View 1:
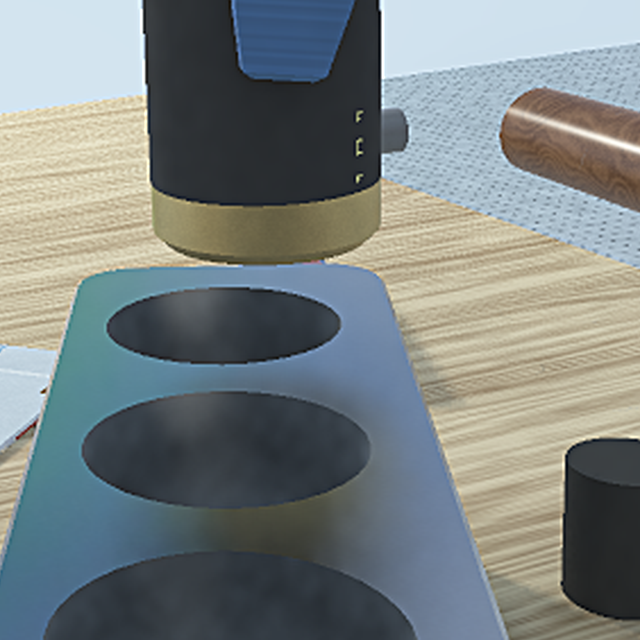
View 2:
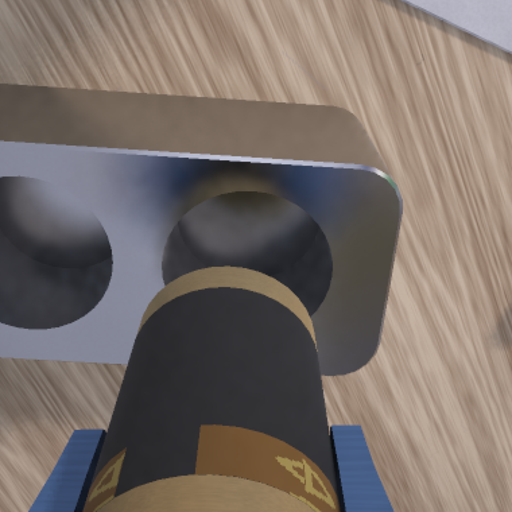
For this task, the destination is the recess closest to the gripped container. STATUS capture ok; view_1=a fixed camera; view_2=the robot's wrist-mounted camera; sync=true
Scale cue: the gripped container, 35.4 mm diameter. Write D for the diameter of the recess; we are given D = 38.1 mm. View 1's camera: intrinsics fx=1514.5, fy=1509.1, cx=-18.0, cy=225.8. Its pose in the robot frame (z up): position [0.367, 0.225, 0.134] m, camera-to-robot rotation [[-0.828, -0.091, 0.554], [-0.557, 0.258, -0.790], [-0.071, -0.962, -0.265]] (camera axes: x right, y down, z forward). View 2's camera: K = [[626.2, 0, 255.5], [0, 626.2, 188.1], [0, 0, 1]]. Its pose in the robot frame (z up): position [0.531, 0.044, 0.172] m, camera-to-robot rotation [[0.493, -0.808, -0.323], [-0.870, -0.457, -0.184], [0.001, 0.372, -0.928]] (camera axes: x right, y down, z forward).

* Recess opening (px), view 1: (222, 323)
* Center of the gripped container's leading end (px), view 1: (265, 235)
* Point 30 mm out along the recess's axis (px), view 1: (216, 145)
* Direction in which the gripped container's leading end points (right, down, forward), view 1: [0.07, 0.96, 0.27]
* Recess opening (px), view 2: (247, 270)
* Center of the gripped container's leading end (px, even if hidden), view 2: (227, 338)
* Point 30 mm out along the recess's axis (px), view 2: (245, 353)
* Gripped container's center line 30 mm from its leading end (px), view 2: (218, 450)
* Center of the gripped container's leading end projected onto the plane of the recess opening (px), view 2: (230, 297)
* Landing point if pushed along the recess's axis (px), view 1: (267, 329)

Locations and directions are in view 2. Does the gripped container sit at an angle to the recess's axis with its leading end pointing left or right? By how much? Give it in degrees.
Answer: 0°

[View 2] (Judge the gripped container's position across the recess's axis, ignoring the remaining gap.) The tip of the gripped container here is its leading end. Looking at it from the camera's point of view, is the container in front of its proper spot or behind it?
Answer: behind

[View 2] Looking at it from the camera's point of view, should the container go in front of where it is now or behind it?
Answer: front

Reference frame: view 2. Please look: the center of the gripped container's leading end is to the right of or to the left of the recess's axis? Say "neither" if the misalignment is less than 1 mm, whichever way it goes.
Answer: Left

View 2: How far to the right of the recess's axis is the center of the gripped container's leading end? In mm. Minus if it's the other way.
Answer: -3.6
